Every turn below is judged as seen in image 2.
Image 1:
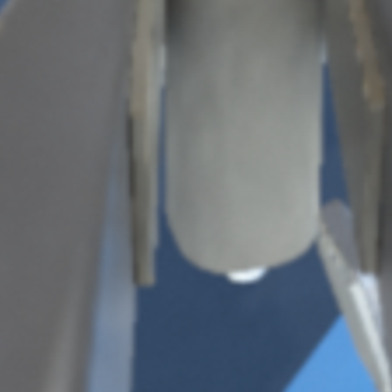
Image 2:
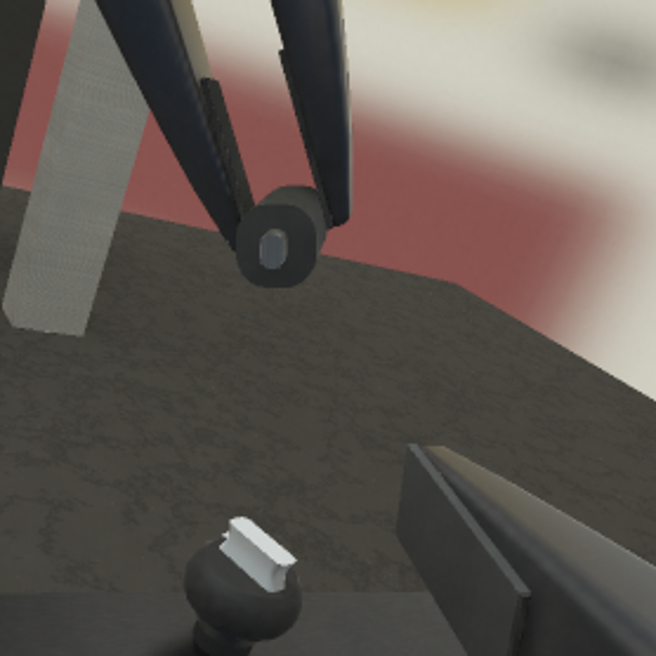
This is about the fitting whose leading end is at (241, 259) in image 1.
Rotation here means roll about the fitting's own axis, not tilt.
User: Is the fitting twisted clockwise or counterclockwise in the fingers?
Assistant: clockwise
